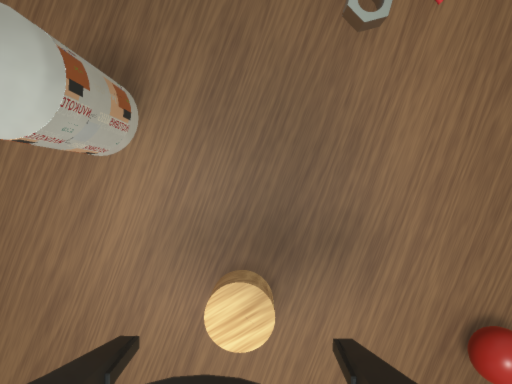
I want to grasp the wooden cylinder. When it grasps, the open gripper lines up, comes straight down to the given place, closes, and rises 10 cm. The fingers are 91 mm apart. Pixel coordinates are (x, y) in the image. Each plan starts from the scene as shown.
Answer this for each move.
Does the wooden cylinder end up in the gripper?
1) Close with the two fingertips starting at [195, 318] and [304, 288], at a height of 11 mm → Yes.
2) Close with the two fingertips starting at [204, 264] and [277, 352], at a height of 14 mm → Yes.
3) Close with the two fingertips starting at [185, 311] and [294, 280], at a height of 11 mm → Yes.
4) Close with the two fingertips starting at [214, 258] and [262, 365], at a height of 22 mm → Yes.
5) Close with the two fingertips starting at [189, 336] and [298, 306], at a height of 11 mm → Yes.
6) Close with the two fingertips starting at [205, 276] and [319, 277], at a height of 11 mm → No.
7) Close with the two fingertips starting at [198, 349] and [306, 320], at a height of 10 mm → No.
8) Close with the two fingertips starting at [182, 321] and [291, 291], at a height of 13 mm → Yes.
